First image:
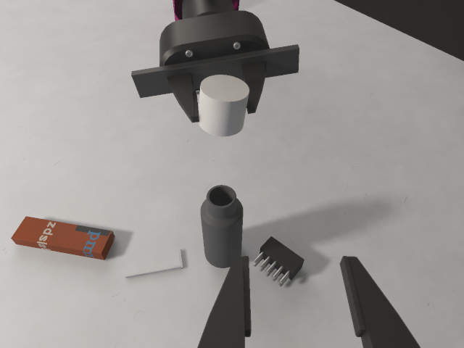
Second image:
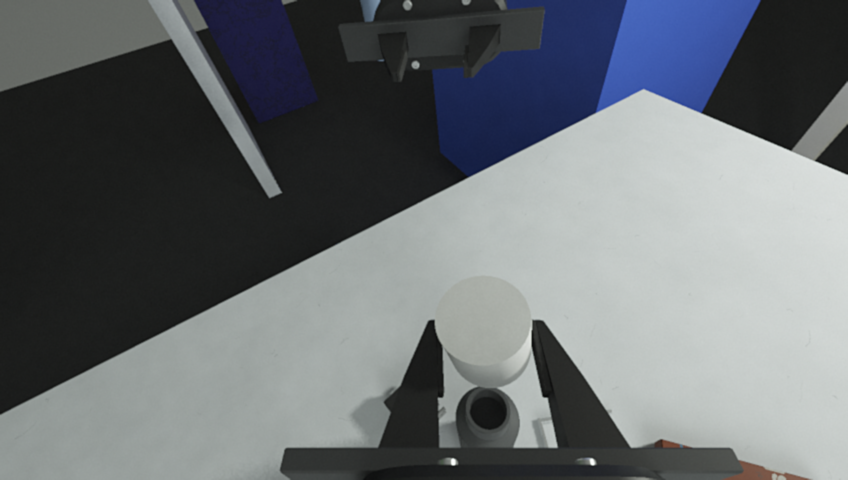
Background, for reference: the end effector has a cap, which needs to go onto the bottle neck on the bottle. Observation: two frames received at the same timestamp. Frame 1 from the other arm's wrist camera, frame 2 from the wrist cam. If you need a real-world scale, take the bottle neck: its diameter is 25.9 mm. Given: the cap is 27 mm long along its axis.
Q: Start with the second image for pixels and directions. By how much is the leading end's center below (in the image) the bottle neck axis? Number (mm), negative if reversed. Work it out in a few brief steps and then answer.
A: Leading end at x=489, y=346, bottle neck at x=487, y=409
Gap along the axis ≈ 84.1 mm
Pushed straight on, it lands at x=485, y=406
Its miss has a component of 2.6 px up in the image
Scale that way ≈ 1.9 px/mm
Offset = 2.6 / 1.9 = 1.4 mm
=> -1.4

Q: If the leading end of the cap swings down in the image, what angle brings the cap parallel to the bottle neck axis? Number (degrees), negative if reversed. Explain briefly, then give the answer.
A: Leading end at x=489, y=346
20 mm back along its center line: x=483, y=326
If it were straight, that would be at x=490, y=322
The difference has a component of 3.0 px down in the image
At about 2.68 px/mm, that's 3.0 / 2.68 = 1.1 mm
Its rear end leans asin(1.1 / 20) = 3° that way, so its leading end points up in the image
=> 3

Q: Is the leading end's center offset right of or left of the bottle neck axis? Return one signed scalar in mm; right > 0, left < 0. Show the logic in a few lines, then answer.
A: Leading end at x=489, y=346, bottle neck at x=487, y=409
Gap along the axis ≈ 84.1 mm
Pushed straight on, it lands at x=485, y=406
Its miss has a component of 2.1 px left
Scale that way ≈ 1.78 px/mm
Offset = 2.1 / 1.78 = 1.2 mm
=> -1.2

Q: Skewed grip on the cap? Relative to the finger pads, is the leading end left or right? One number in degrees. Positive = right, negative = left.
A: 13

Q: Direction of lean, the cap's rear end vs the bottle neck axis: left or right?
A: Left

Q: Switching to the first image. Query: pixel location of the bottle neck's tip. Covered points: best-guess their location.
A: x=221, y=196

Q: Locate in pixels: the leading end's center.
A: x=220, y=122

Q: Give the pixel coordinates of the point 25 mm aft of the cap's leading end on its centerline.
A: x=224, y=90

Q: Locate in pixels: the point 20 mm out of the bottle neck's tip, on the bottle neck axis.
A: x=220, y=181

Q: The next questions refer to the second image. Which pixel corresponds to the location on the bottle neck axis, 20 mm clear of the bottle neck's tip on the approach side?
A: x=488, y=398

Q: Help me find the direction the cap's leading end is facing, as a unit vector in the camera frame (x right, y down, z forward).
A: [0.23, 0.58, 0.78]

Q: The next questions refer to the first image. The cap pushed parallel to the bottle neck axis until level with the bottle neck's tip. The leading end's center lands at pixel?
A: x=222, y=197
